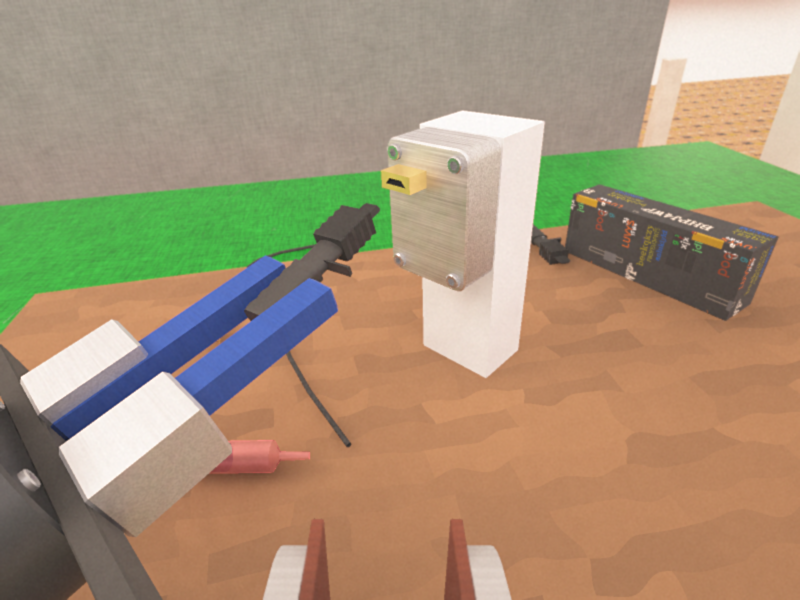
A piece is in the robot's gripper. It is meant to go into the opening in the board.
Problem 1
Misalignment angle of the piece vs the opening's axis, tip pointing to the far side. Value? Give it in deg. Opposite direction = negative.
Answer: 1
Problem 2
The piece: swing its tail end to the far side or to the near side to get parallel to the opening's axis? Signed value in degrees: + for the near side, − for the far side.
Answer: -1
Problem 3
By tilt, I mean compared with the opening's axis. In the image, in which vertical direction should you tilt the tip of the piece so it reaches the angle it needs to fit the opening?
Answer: Down
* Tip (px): (372, 205)
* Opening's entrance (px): (395, 182)
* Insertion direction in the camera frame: [0.70, -0.42, 0.58]
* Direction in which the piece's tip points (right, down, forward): [0.55, -0.67, 0.50]
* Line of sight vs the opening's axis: 48°
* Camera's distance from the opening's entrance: 19.4 cm
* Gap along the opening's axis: 15.2 mm
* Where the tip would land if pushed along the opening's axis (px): (399, 193)
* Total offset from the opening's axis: 4.7 mm
